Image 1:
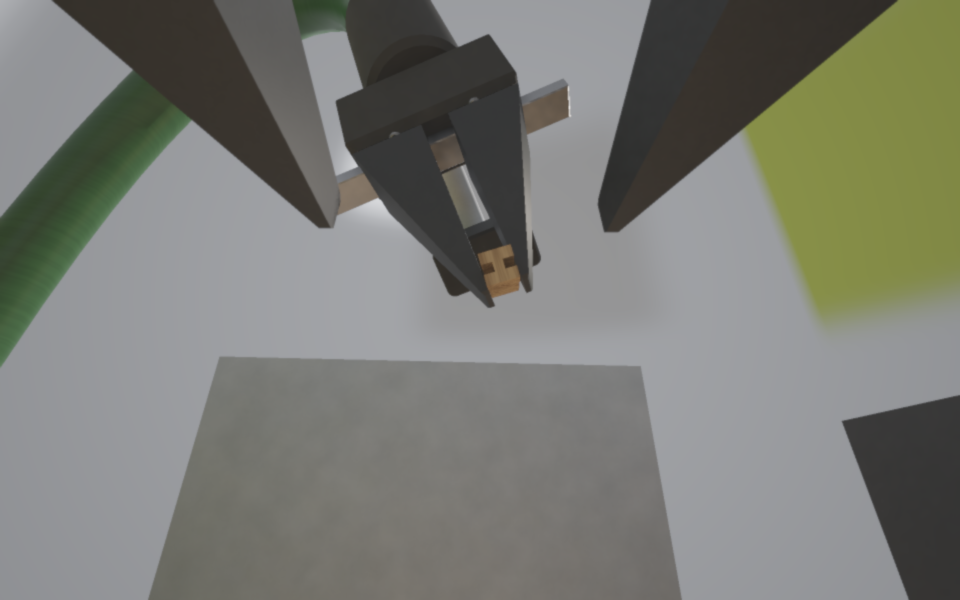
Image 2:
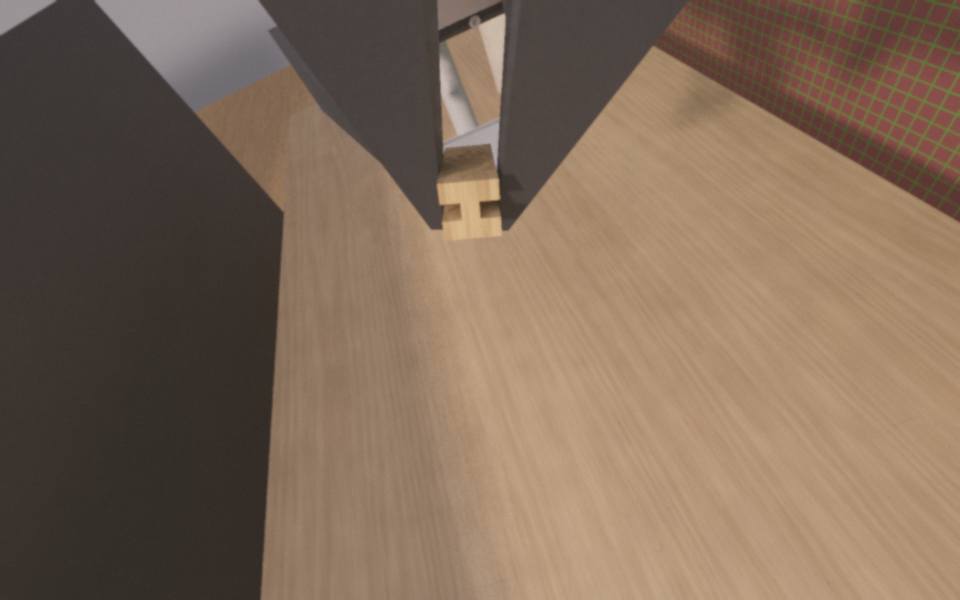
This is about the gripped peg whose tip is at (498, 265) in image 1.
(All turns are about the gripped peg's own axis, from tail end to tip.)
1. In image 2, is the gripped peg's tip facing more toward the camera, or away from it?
Away
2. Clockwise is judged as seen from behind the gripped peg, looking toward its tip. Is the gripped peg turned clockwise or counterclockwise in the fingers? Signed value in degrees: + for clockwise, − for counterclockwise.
-6
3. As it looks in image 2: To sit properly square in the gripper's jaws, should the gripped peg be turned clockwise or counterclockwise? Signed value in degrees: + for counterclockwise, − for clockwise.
-6
